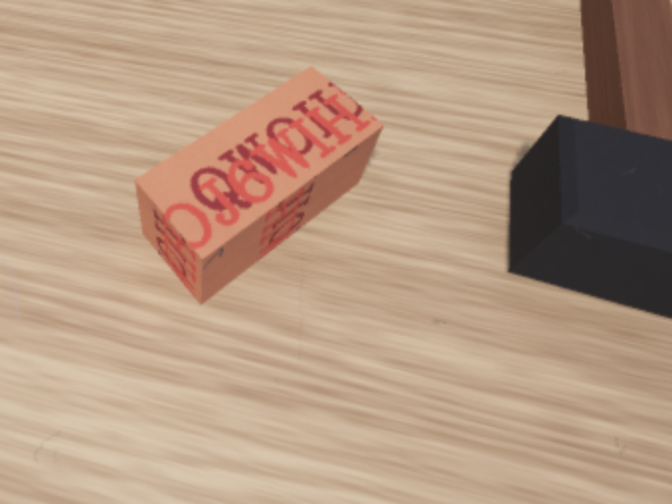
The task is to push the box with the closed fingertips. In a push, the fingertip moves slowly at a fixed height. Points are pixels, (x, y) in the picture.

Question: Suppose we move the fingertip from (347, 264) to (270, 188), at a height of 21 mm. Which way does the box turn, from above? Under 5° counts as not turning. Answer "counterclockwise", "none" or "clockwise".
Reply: none
